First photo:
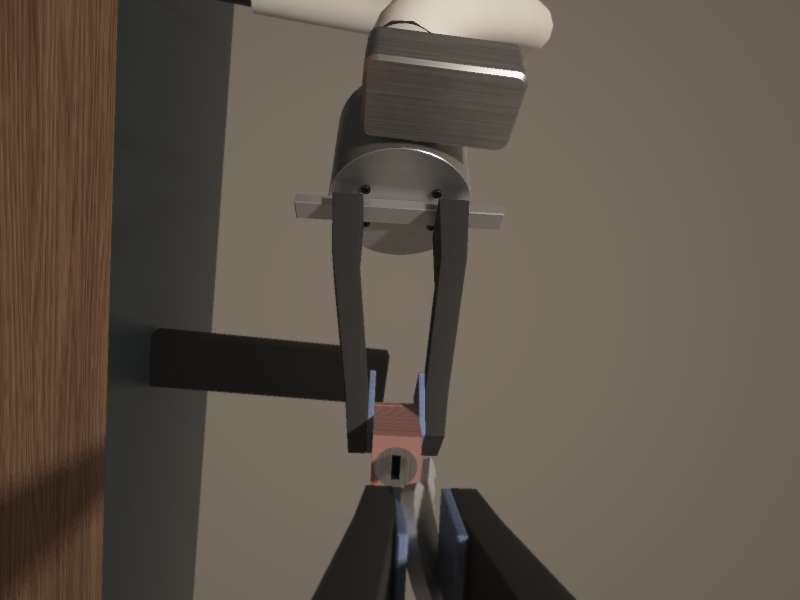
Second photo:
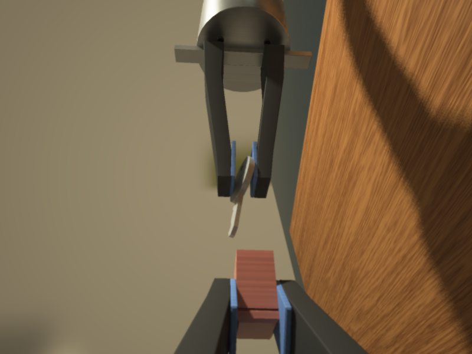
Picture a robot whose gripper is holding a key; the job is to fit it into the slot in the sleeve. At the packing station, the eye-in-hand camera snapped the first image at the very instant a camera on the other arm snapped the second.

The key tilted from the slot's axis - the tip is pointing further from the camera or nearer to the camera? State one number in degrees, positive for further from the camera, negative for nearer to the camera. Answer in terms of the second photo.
-1
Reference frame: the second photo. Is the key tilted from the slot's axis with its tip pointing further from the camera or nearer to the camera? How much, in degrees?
1° nearer
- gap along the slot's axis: 9 mm
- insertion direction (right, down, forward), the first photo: [-0.03, -0.18, 0.98]
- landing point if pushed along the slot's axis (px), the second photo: (231, 254)
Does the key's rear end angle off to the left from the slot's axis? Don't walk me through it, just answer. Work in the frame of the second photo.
no
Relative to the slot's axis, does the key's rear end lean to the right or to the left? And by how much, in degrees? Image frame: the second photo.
8° right
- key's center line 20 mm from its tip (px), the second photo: (237, 202)
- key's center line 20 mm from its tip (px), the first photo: (426, 503)
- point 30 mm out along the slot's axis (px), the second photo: (250, 209)
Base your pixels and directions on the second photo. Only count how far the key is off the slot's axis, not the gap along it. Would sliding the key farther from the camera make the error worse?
No
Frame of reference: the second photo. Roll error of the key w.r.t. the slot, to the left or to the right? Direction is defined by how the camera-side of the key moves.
right
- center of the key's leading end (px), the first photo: (430, 465)
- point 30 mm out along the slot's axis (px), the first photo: (398, 526)
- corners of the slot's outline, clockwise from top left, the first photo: (392, 455), (400, 455), (399, 479), (390, 479)
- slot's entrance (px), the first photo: (395, 467)
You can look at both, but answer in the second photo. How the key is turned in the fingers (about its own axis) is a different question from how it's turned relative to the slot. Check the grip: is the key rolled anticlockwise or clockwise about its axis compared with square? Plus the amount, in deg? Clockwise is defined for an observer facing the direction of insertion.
19° anticlockwise
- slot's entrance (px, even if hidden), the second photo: (252, 262)
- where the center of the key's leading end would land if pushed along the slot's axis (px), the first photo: (427, 450)
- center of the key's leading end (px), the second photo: (231, 236)
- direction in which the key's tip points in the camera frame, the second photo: [-0.15, 0.70, -0.70]
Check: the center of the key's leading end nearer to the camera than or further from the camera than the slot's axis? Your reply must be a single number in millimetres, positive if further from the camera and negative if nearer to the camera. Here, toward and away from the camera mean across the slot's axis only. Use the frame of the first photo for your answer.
-4
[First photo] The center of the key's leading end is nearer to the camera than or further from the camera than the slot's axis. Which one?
nearer
